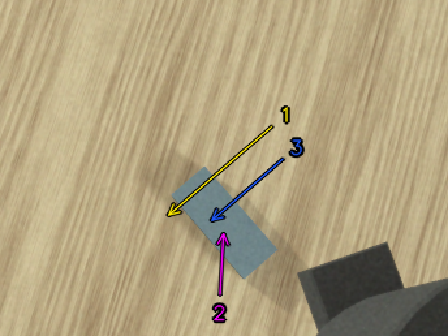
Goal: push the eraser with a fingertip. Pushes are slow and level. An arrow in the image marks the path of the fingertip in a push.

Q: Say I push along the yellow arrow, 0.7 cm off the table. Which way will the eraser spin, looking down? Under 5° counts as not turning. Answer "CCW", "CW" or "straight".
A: CCW
